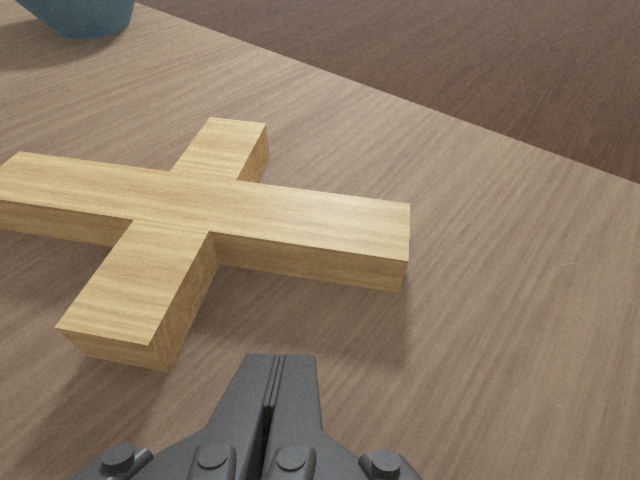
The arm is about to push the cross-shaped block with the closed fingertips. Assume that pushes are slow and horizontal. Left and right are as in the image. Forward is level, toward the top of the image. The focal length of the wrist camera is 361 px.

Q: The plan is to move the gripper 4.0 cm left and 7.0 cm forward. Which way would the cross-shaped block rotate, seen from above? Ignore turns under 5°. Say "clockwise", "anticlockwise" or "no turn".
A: no turn
